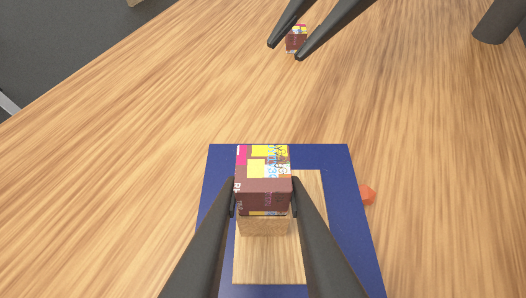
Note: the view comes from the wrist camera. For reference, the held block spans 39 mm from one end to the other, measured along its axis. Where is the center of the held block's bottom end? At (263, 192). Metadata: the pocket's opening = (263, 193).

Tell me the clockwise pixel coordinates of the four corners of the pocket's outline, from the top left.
(241, 173), (285, 173), (287, 216), (238, 216)
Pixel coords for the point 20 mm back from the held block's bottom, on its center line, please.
(263, 180)
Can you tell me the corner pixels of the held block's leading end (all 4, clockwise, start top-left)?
(242, 173), (284, 172), (287, 214), (239, 214)
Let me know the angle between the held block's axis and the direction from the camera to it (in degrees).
25.0
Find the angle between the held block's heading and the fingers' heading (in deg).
63.3
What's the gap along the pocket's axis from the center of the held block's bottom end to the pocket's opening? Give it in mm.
1.4 mm
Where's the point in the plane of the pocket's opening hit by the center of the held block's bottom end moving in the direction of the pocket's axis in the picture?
(263, 193)
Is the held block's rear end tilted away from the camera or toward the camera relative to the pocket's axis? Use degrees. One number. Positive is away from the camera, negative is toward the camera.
-0.2
